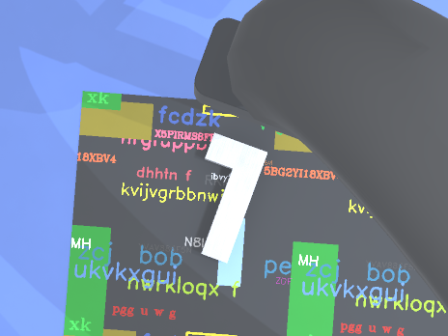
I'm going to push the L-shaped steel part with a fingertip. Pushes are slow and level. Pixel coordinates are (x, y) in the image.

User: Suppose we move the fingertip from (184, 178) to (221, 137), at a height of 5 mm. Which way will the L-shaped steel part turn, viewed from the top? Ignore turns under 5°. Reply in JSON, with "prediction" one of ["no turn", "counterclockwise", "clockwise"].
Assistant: {"prediction": "clockwise"}
